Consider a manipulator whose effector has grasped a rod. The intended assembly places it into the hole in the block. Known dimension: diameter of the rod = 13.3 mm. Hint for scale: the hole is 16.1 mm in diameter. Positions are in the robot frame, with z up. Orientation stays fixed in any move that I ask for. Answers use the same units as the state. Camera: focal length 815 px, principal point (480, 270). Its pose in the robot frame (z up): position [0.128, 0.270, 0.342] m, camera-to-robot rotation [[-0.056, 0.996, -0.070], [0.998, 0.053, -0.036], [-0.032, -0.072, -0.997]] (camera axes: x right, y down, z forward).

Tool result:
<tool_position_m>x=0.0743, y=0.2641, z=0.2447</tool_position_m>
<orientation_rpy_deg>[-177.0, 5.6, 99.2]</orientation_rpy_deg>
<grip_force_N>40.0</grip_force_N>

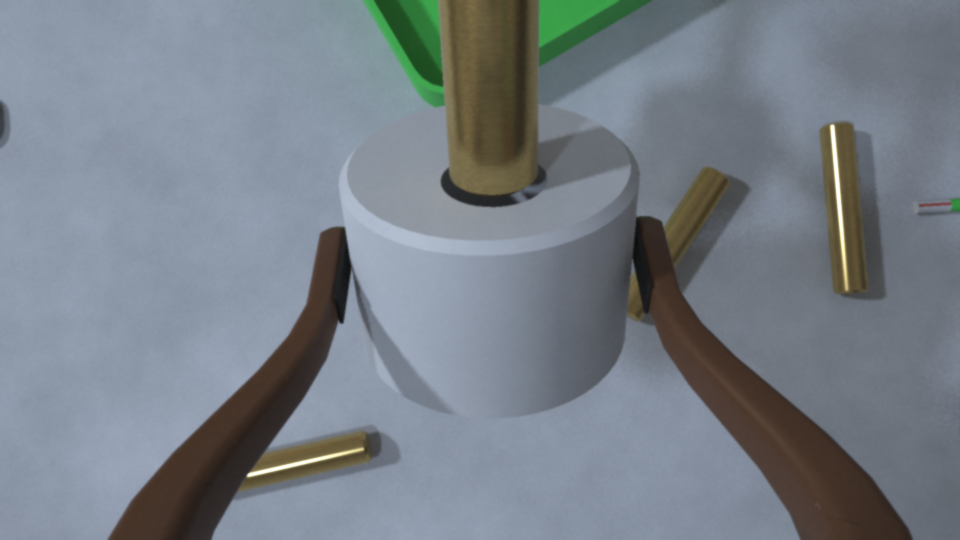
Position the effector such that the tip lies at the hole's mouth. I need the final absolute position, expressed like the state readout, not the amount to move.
x=0.0744, y=0.2641, z=0.2446
